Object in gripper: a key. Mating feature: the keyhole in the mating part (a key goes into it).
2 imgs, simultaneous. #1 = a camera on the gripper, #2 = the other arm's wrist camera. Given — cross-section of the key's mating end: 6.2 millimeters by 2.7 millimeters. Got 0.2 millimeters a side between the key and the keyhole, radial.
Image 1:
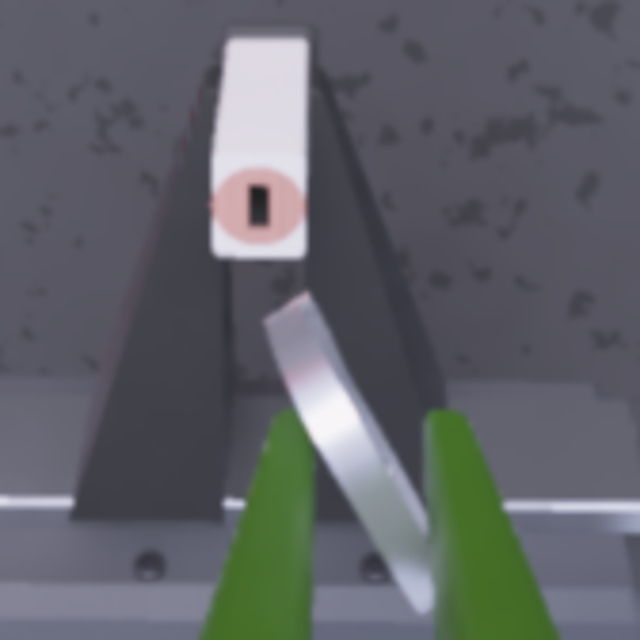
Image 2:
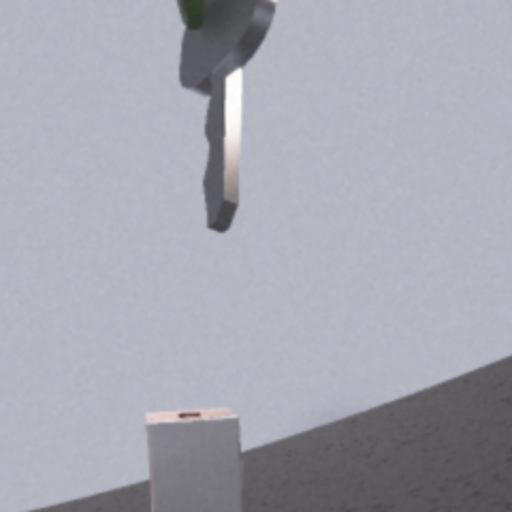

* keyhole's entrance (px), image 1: (258, 206)
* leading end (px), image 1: (301, 305)
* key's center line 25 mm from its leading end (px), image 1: (330, 378)
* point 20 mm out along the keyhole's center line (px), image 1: (251, 300)
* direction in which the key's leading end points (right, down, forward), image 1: [-0.14, -0.04, 0.99]
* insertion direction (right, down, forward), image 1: [0.00, -0.38, 0.92]
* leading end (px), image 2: (218, 228)
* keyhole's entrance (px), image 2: (189, 415)
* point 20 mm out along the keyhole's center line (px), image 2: (180, 270)
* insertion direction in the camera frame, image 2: [0.06, 0.99, -0.16]
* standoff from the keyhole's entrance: 26.3 mm
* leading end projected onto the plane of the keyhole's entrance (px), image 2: (230, 409)
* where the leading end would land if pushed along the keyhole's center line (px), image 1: (305, 179)

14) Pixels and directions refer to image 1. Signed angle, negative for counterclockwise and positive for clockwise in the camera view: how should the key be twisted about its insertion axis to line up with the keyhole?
29°

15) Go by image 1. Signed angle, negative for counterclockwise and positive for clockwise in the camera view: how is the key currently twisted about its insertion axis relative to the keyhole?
-29°

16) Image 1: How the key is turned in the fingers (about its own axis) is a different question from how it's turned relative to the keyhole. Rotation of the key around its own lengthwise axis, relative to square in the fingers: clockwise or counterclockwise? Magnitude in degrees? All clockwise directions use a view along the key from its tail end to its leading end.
counterclockwise, 30°

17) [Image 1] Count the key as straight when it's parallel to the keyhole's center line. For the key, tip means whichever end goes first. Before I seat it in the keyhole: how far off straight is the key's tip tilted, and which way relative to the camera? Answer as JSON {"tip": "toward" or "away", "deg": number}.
{"tip": "away", "deg": 21}

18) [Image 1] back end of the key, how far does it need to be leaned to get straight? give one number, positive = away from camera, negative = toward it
+21°

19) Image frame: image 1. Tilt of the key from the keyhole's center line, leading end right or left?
left

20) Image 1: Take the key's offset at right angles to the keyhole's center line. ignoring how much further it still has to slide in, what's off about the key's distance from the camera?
it's too close

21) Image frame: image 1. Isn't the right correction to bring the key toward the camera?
No

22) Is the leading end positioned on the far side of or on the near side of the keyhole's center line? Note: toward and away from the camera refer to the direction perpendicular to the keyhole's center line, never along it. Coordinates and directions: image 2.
far side
